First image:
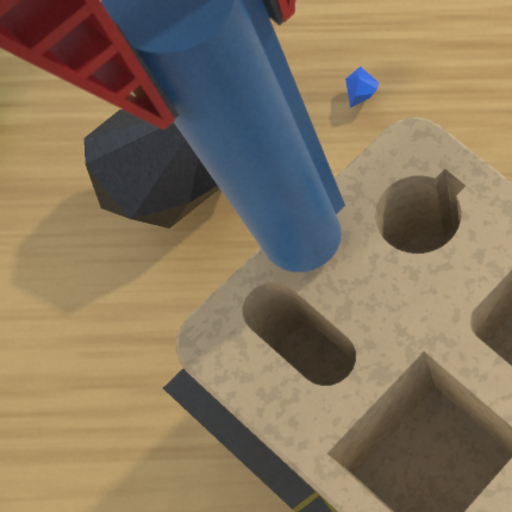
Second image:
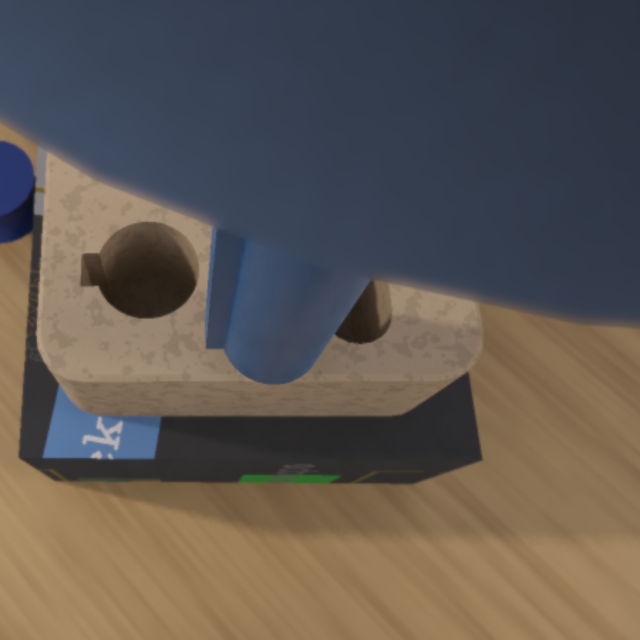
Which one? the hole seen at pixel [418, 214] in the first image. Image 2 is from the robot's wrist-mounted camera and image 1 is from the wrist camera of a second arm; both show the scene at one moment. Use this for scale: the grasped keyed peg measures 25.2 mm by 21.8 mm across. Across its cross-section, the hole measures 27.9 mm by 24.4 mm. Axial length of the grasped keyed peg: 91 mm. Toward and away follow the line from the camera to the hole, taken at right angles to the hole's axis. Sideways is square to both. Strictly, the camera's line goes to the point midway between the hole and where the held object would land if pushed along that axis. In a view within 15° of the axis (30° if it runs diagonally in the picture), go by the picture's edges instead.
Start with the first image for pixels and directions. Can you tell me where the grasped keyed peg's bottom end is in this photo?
(301, 235)

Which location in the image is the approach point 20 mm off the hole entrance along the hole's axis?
(410, 179)

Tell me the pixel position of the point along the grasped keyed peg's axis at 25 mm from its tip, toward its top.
(276, 191)

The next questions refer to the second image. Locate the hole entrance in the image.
(147, 268)

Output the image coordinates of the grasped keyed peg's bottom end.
(271, 335)

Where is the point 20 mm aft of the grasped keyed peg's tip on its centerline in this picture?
(281, 307)

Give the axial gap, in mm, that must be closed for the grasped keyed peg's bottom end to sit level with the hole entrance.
4.7 mm

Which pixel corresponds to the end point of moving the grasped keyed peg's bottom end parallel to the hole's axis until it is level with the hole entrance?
(268, 340)

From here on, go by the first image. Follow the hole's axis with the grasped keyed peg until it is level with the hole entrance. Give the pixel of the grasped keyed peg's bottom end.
(305, 242)

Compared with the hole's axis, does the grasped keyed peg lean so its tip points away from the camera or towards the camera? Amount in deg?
0.5° towards

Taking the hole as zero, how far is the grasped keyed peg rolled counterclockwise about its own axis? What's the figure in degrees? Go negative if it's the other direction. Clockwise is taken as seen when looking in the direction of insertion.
0.7

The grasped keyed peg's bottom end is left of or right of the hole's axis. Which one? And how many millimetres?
32.3 mm left

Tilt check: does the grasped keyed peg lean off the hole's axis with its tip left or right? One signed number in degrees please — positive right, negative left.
0.0
